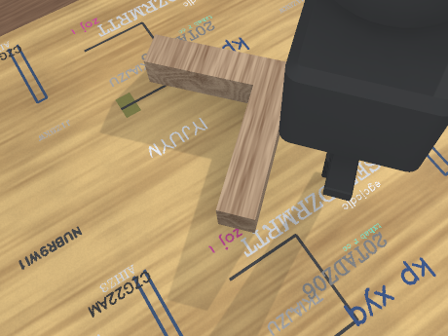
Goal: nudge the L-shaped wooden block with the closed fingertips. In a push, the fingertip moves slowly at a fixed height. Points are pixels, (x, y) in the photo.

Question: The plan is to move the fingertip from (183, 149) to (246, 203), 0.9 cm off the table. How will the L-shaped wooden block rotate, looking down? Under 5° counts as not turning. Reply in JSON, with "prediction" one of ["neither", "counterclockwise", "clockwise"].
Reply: {"prediction": "counterclockwise"}
